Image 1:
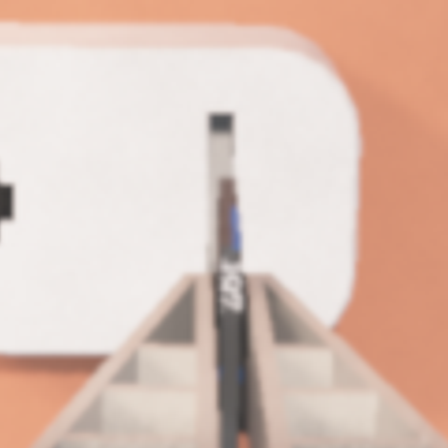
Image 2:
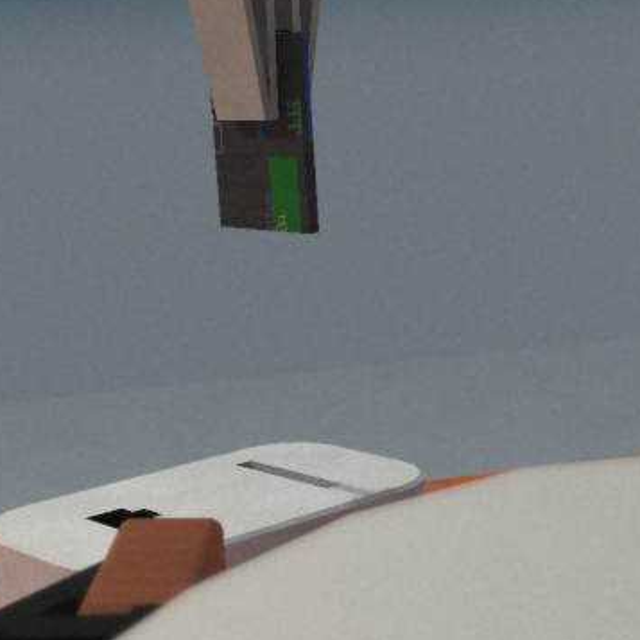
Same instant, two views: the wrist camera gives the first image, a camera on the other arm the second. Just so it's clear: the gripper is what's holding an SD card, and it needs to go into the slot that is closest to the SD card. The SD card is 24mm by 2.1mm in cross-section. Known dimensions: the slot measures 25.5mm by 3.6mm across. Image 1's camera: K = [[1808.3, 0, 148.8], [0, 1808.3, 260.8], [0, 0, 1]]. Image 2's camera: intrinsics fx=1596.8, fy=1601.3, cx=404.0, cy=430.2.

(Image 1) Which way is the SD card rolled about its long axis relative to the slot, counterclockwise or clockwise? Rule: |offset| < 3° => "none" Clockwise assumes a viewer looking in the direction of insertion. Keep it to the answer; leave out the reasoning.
none

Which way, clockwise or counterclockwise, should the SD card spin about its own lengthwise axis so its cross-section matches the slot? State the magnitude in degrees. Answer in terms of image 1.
0°
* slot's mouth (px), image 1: x=220, y=204
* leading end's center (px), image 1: x=225, y=280
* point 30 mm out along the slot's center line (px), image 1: x=223, y=258
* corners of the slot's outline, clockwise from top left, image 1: x=208, y=112, x=235, y=112, x=231, y=293, x=205, y=293
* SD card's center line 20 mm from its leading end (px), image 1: x=228, y=330
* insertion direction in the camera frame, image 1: [0.02, -0.25, 0.97]
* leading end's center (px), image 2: x=268, y=229
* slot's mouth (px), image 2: x=287, y=474
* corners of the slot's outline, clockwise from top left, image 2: x=235, y=464, x=251, y=460, x=343, y=484, x=327, y=488
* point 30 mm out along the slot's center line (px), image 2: x=276, y=304
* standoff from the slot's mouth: 42.6 mm
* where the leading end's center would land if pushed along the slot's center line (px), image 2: x=285, y=473
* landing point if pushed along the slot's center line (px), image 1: x=220, y=199
